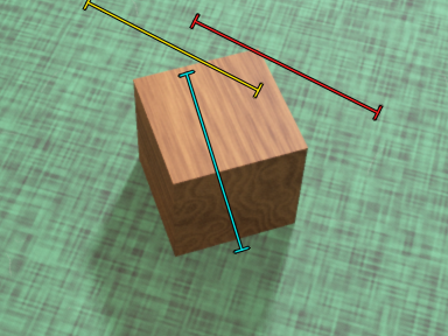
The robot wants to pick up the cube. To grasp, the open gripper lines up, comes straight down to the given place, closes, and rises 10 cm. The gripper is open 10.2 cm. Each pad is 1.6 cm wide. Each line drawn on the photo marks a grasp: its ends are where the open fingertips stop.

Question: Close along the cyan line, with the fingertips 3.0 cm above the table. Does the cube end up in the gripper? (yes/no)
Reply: yes
